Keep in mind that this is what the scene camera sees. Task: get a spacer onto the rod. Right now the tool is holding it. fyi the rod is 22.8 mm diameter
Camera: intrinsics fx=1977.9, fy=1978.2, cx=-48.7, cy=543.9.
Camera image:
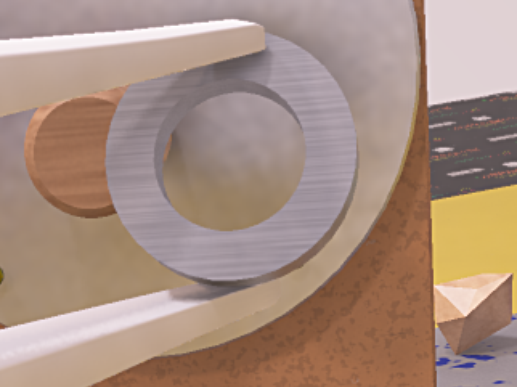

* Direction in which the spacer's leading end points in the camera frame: [0.24, -0.02, 0.97]
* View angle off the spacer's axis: 11°
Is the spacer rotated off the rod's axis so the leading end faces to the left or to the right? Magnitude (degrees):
Right, 1°
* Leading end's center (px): [235, 166]
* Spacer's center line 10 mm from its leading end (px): [229, 155]
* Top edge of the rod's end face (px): [89, 97]
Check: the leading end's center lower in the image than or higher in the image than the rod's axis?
Higher
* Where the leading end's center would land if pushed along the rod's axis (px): [243, 149]
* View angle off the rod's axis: 14°
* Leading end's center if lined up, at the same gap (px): [73, 169]
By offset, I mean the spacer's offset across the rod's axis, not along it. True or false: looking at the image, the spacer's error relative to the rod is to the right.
True
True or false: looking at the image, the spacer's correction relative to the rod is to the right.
False
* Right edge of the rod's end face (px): [143, 155]
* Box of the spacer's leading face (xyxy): [116, 44, 358, 287]
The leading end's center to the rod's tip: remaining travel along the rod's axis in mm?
Unclear from nearly end-on: roughly 5 to 40 mm. A look from the side would help.
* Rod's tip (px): [88, 153]
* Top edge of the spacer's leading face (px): [246, 44]
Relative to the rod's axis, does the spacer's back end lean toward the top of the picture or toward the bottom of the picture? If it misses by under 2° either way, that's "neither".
Up
